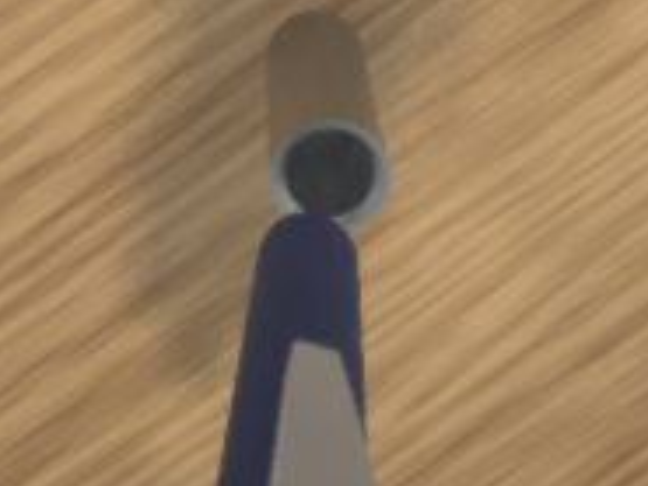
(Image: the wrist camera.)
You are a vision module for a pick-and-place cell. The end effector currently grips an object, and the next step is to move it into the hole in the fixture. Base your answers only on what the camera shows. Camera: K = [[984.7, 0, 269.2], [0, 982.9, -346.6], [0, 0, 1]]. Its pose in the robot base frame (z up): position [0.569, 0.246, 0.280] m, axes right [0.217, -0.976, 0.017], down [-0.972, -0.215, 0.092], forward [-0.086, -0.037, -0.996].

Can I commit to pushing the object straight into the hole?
No. Tilt the object's rear end 3.4° right and 14.6° away from the camera, pivoting on its tip. Move the object 6.9 mm right and 1.7 mm towards the camera. Then guide it straight in.
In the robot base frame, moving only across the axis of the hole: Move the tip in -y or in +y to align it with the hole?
-y
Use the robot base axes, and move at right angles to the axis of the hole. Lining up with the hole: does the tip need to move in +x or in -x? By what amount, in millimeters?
3.7 mm +x
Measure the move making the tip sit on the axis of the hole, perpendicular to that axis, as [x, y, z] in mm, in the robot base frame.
[3.7, -6.0, 0.0]
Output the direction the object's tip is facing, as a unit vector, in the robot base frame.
[-0.22, -0.14, -0.97]
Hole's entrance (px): (330, 178)
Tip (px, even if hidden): (308, 261)
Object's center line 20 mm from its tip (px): (305, 308)
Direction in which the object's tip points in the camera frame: [0.07, 0.15, 0.99]
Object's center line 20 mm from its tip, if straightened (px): (313, 334)
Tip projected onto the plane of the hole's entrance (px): (302, 188)
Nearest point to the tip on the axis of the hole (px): (339, 251)
